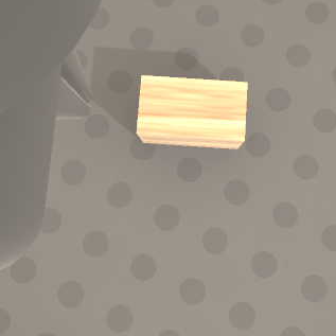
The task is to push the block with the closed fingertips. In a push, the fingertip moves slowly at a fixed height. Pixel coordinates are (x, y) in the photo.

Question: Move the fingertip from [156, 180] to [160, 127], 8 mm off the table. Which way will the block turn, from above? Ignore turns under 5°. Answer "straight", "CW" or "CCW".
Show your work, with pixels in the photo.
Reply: In the photo, it goes mostly up.
The center of mass is at [192, 114].
The push's line passes left of the center of mass.
Pushing up, left of the center of mass, turns it clockwise.
Answer: CW
